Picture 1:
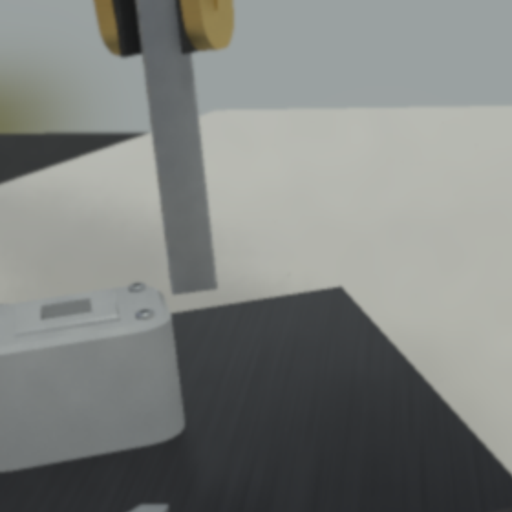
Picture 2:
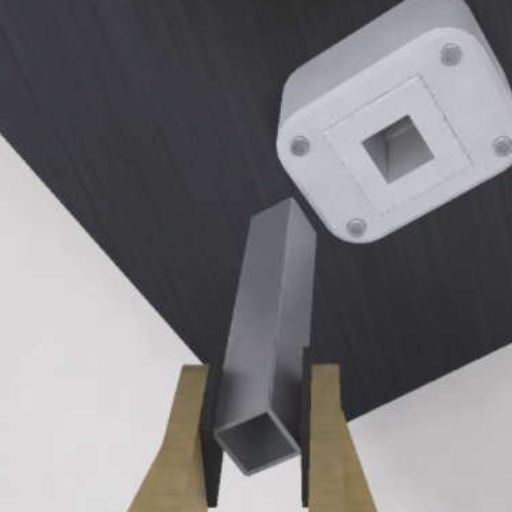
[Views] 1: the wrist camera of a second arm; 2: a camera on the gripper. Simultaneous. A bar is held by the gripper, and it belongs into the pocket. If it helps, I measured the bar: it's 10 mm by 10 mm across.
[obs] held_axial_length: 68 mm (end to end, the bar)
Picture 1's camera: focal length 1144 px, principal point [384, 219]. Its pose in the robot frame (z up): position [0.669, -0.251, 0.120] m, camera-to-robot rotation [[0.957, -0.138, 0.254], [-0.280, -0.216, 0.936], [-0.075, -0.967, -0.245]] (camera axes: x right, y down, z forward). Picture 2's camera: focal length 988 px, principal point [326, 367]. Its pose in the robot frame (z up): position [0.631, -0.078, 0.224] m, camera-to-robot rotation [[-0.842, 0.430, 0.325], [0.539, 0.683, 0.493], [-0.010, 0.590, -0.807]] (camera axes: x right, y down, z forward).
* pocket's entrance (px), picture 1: [66, 308]
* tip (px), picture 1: [193, 285]
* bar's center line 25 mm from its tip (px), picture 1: [180, 176]
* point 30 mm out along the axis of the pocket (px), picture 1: [45, 172]
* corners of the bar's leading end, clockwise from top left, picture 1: [169, 281], [214, 275], [218, 289], [172, 295]
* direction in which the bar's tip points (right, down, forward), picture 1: [0.07, 0.96, 0.26]
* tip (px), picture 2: [283, 227]
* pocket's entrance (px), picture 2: [398, 150]
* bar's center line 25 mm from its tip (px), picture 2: [275, 290]
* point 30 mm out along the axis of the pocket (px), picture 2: [406, 224]
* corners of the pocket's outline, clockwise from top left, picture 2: [360, 142], [408, 113], [435, 158], [388, 184]
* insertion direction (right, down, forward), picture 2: [0.01, -0.59, 0.81]
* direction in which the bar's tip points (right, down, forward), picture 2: [0.02, -0.58, 0.82]
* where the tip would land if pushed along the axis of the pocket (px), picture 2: [283, 226]
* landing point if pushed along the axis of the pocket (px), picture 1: [193, 286]

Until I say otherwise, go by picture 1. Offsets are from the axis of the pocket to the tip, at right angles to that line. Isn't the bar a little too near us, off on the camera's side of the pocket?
No

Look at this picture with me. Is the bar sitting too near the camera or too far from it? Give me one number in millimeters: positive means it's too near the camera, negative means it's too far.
-2.9 mm

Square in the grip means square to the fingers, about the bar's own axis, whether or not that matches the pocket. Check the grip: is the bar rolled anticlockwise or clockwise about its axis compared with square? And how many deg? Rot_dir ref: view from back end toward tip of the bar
anticlockwise, 29 deg

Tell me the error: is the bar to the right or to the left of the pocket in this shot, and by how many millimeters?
To the right, 27.6 millimeters

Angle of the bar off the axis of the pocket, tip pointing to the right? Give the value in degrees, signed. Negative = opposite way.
0

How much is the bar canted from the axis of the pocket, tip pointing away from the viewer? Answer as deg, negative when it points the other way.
1

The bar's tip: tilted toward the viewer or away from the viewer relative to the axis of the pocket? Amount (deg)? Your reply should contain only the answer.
away, 1 deg
